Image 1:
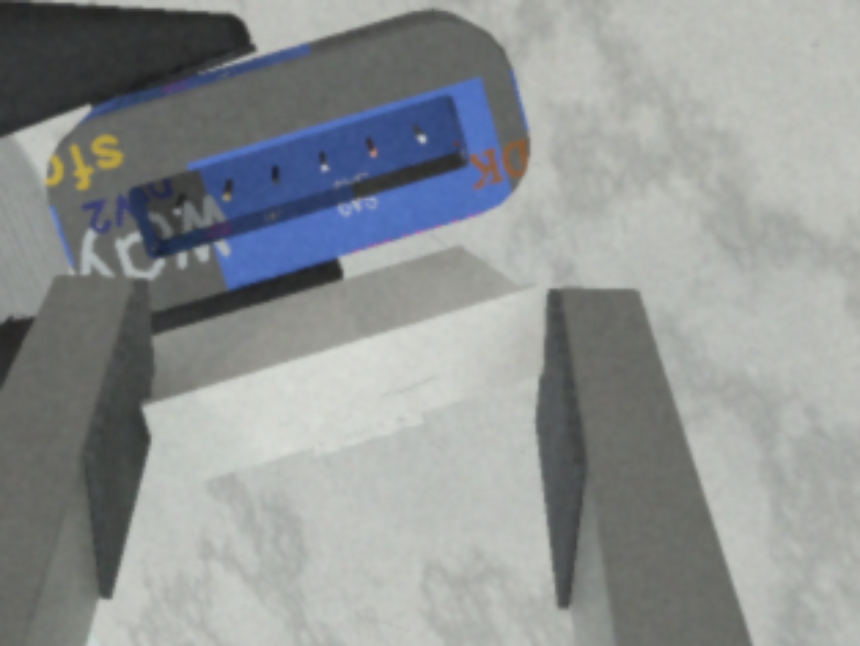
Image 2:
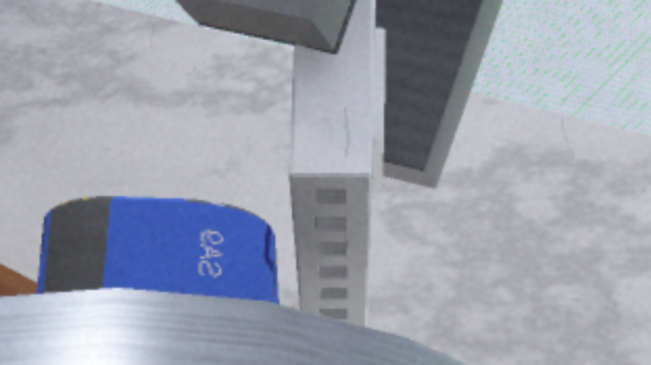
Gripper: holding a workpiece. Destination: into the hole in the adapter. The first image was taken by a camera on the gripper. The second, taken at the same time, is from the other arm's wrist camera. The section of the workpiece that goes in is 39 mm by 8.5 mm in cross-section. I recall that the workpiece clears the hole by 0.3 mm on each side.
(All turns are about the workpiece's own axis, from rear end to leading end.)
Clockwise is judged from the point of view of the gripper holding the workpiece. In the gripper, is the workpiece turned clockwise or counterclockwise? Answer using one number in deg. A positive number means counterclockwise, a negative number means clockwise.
16
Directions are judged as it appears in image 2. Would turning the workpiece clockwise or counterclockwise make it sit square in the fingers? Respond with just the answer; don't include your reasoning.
counterclockwise
